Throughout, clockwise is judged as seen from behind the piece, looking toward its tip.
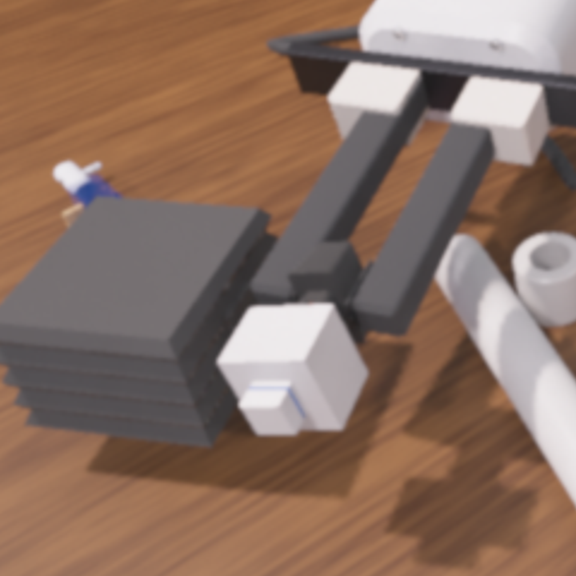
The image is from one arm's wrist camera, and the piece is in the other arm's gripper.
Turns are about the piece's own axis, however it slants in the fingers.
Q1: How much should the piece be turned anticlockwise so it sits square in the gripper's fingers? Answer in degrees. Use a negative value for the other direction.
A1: 10.4
